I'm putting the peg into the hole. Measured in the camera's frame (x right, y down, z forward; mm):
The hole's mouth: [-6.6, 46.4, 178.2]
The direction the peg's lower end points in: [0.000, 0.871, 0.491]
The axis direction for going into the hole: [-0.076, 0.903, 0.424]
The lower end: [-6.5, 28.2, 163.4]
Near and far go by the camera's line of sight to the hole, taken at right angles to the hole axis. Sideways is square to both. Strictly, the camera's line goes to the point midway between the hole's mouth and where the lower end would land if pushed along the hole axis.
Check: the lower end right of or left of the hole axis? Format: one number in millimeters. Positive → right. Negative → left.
-2

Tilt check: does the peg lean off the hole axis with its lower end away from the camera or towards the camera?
Away

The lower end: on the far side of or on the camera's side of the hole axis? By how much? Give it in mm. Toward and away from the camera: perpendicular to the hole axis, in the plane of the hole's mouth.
Camera's side, 6 mm

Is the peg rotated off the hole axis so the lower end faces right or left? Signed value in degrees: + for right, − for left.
+4
